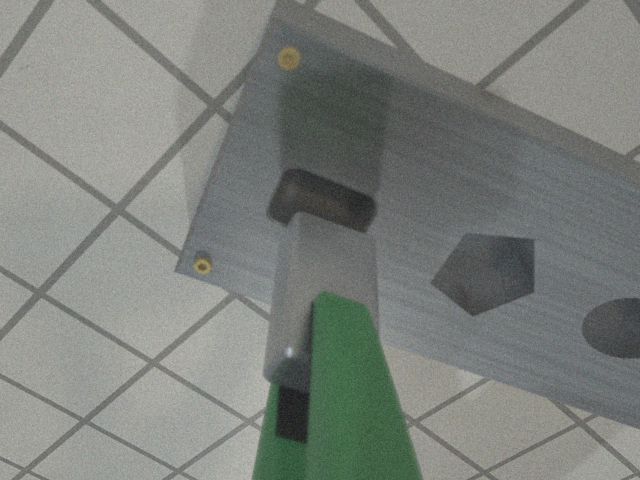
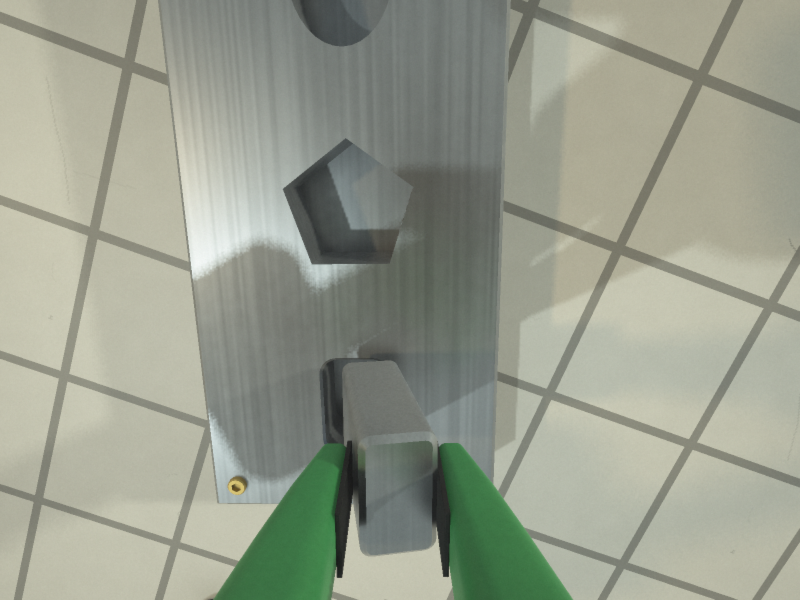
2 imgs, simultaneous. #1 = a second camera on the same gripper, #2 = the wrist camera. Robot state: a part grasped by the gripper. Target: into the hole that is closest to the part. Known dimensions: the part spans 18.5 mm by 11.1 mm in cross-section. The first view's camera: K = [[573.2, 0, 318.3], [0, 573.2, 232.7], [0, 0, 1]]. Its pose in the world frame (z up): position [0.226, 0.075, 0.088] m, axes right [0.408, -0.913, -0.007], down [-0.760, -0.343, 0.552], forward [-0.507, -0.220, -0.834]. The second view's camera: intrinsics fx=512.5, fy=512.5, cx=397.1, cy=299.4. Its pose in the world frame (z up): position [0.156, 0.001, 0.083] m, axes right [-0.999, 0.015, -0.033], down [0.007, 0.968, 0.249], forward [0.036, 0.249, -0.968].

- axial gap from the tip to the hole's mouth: 4.2 mm
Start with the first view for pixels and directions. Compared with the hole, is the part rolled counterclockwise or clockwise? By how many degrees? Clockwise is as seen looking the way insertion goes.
clockwise, 1°
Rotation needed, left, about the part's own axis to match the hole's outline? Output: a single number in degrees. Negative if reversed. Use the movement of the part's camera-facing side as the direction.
1
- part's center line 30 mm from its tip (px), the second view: (395, 484)
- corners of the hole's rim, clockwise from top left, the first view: (288, 165), (381, 202), (352, 251), (263, 218)
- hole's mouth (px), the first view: (322, 210)
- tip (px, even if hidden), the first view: (327, 238)
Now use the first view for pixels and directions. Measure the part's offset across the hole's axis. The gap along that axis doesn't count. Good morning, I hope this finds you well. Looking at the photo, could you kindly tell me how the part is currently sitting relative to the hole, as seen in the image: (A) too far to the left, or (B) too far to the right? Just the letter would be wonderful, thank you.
B
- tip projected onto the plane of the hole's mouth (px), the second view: (372, 395)
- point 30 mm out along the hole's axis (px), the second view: (334, 495)
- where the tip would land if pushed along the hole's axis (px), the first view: (327, 227)
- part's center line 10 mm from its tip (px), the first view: (325, 274)
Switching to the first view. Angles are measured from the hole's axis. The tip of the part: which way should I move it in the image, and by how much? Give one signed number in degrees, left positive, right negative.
2°
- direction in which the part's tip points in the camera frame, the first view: [0.04, -0.71, 0.70]
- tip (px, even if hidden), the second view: (370, 404)
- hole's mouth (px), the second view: (356, 407)
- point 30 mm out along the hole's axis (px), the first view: (321, 302)
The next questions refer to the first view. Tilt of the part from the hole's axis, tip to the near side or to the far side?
near side
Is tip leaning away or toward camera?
toward
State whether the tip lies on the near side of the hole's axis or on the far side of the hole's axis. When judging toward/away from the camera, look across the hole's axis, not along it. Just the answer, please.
far side
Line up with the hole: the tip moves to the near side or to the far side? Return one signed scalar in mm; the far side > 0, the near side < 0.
-4.3
